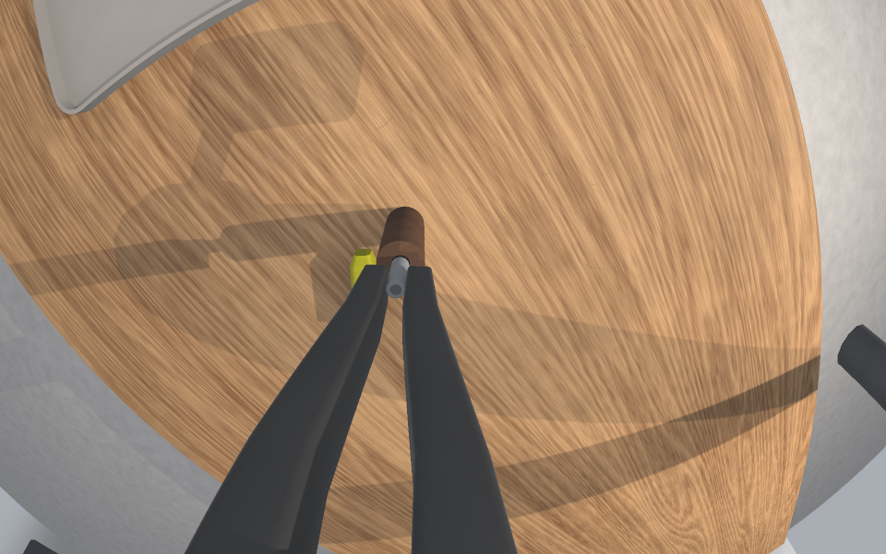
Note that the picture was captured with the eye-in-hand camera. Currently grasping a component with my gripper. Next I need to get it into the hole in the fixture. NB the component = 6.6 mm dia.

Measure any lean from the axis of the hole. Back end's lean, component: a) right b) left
b

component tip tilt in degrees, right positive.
1.6
